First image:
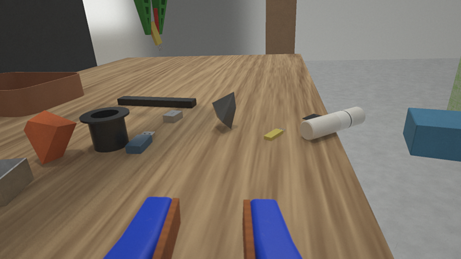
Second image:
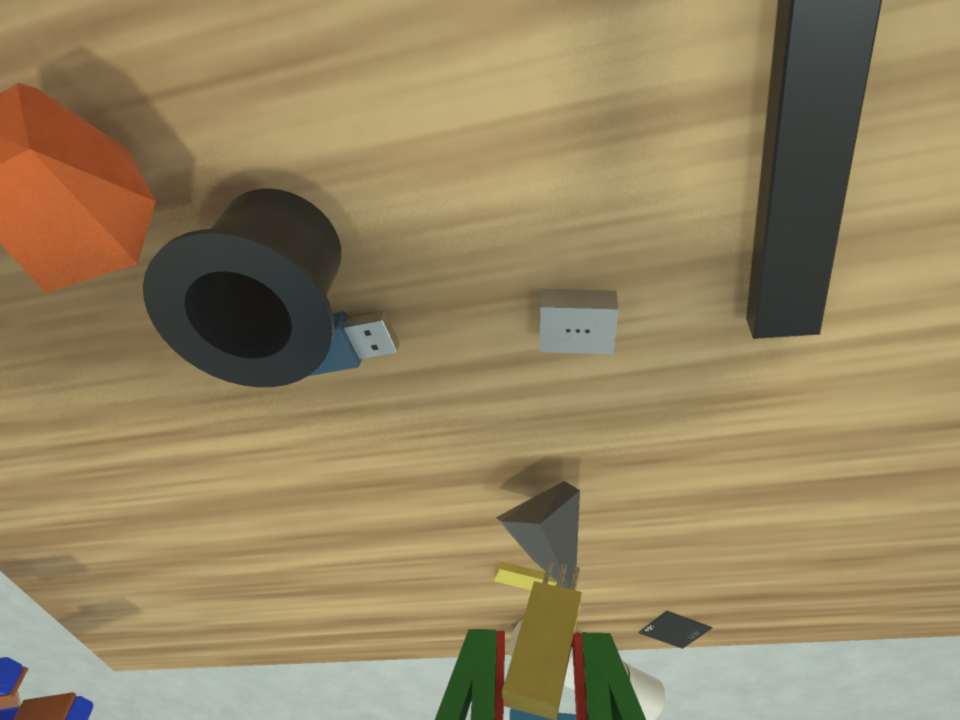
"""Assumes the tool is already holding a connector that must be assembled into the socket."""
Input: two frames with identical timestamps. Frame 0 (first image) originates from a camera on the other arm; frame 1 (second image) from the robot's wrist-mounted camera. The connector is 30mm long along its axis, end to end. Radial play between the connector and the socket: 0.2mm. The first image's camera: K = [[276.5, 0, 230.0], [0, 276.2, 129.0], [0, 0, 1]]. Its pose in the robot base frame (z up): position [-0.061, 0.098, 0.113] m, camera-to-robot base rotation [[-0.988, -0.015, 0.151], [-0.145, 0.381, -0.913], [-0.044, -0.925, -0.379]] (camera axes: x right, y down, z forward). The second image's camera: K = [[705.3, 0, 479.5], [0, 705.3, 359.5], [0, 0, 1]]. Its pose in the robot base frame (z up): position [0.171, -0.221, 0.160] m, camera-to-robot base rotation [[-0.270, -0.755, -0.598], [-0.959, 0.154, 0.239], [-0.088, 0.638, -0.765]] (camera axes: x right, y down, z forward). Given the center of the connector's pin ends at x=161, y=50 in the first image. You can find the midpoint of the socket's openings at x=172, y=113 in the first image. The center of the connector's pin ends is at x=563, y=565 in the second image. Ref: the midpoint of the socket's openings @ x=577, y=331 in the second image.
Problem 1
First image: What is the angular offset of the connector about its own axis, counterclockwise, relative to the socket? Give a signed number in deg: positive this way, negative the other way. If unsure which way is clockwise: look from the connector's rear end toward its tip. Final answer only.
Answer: -1

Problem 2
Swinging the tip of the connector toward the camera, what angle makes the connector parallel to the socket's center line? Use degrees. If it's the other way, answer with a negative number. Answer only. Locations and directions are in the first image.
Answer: 3

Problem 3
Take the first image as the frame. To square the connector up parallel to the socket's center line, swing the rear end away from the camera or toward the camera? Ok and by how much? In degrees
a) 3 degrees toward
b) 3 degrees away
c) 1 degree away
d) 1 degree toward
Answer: b

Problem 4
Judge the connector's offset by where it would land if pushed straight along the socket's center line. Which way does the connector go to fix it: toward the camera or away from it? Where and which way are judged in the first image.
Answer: Away from the camera, 3 mm.

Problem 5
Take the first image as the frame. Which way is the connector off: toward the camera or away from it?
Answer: Toward the camera, 3 mm.

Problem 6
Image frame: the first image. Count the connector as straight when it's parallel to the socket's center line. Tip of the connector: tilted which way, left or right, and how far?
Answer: 15° to the right

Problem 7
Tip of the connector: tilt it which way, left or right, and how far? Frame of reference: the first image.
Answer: 15° to the left

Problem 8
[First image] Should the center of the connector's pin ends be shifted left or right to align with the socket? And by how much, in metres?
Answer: Right, 0.003 m

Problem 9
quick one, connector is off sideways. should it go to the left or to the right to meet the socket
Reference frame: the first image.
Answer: to the right
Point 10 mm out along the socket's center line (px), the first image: x=171, y=105
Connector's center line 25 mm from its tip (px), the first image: x=152, y=26
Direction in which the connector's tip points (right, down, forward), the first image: [0.28, 0.84, 0.46]
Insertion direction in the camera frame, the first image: [0.04, 0.92, 0.38]
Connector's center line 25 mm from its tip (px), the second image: x=535, y=680
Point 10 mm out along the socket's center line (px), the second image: x=578, y=355
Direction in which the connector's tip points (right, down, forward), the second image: [0.28, -0.47, 0.84]
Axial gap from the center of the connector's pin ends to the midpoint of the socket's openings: 0.074 m
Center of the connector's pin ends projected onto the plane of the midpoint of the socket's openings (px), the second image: x=563, y=327
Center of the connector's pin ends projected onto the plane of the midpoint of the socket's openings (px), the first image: x=170, y=114
